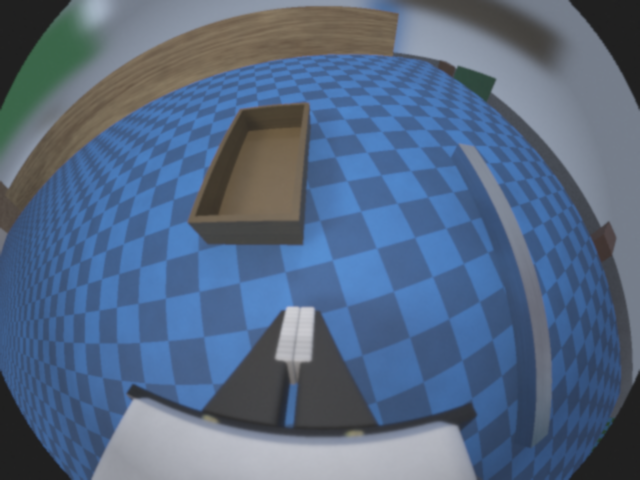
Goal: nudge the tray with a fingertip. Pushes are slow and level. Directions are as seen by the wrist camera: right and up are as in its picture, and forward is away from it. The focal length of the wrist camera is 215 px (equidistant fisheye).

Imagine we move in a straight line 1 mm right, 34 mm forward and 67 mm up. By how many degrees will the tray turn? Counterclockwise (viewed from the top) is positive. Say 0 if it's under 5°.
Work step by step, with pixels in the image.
The push goes from [301, 320] to [307, 193].
In the image, it goes mostly up.
The center of mass is at [263, 163].
The push's line passes right of the center of mass.
Pushing up, right of the center of mass, turns it counterclockwise.
Answer: 12

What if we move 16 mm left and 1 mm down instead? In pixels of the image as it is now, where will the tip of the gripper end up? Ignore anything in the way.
[268, 320]
